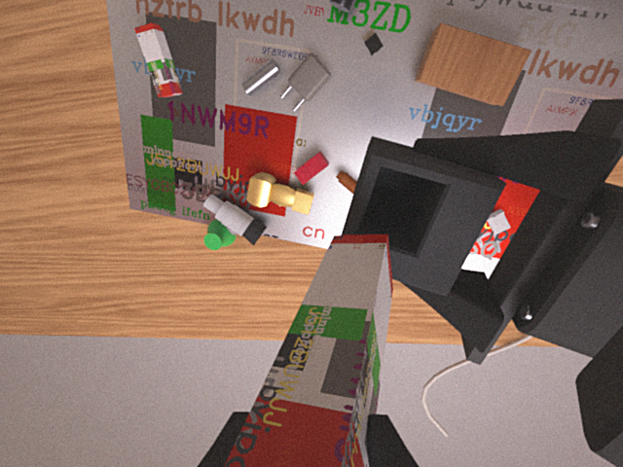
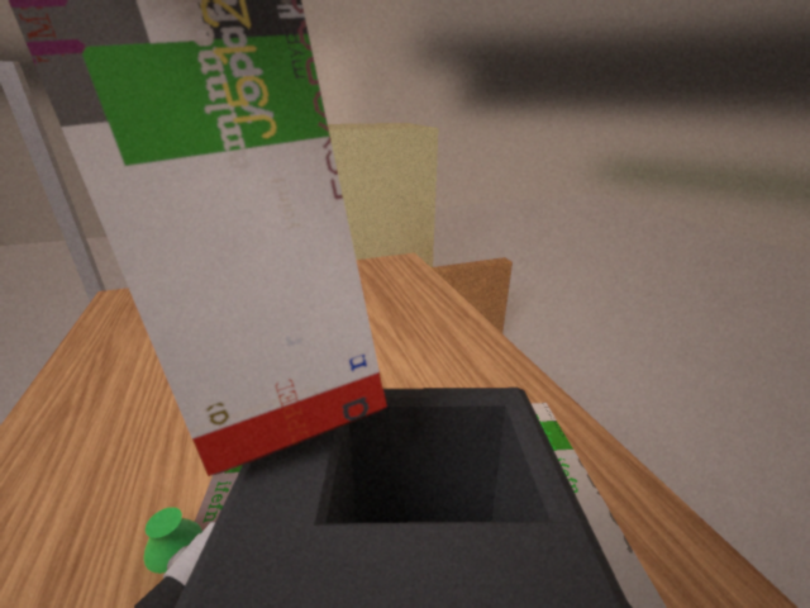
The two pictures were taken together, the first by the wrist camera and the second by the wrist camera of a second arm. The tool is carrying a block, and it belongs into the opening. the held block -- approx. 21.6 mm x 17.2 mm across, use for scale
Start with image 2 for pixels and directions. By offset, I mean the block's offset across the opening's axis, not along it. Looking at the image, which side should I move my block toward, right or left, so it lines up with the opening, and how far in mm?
Right, 17.9 mm

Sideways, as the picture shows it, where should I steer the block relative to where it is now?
Further right

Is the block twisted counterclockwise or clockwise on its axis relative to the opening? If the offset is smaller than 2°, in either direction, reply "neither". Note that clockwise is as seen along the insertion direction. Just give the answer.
Counterclockwise

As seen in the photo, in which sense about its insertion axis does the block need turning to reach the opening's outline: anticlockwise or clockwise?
clockwise

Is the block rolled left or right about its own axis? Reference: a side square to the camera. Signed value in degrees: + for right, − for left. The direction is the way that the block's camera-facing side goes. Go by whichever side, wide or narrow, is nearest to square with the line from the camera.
0.0

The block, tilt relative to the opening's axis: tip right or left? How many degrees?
Right, 8.7°

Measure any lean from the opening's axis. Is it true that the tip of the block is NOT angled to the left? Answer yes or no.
yes

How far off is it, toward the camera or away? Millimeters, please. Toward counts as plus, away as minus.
-7.6 mm

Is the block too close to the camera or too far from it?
Too far

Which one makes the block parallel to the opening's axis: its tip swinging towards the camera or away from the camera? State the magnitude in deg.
Away, 4.2°
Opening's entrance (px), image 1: (399, 212)
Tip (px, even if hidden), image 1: (364, 261)
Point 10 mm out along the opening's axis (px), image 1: (400, 224)
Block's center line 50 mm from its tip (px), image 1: (324, 404)
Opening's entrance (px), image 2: (431, 448)
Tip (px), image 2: (294, 410)
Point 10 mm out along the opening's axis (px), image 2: (433, 383)
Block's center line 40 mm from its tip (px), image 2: (198, 92)
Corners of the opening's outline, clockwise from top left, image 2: (347, 401), (506, 400), (551, 514), (324, 517)
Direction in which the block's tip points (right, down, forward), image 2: [0.16, 0.93, 0.34]
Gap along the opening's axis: 2.2 mm
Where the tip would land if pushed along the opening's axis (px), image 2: (296, 422)
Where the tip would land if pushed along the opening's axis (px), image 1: (364, 257)
